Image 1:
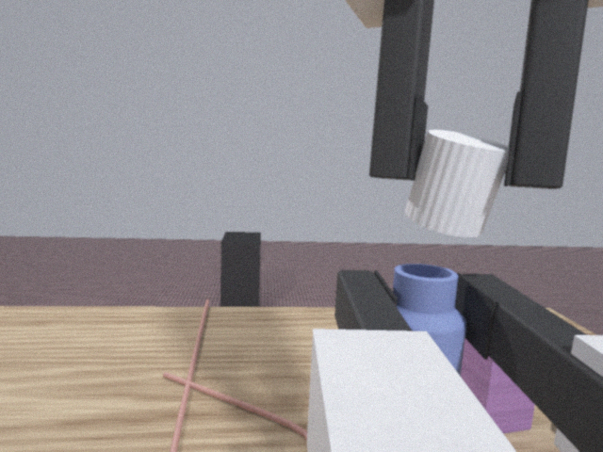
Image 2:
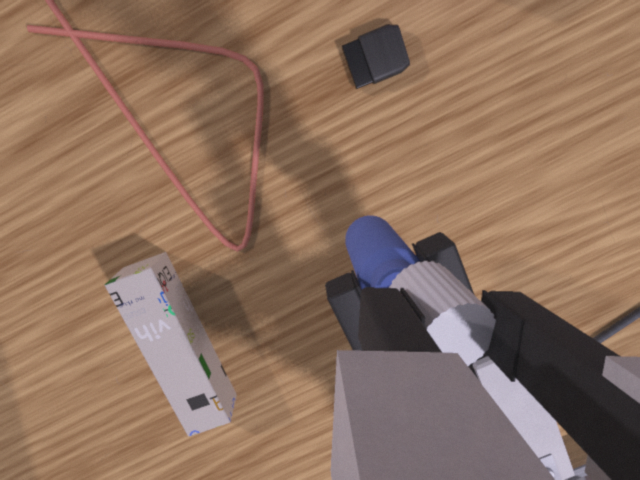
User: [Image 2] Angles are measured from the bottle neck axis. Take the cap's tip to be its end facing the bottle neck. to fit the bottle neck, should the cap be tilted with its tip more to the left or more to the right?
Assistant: right

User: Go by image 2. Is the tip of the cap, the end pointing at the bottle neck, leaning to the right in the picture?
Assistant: No

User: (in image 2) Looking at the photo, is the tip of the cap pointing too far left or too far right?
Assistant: It's pointing too far left.

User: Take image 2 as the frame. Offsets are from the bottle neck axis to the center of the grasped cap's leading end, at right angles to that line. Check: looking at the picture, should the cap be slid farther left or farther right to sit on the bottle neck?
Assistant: Farther left

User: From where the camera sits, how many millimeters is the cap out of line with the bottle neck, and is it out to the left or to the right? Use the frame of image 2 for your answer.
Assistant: 3 mm, to the right

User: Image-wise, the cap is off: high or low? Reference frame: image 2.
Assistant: High

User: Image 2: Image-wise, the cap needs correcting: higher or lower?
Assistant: Lower

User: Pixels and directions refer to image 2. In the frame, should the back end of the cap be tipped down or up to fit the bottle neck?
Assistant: up

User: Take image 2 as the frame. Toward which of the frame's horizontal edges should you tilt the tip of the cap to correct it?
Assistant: Toward the bottom edge
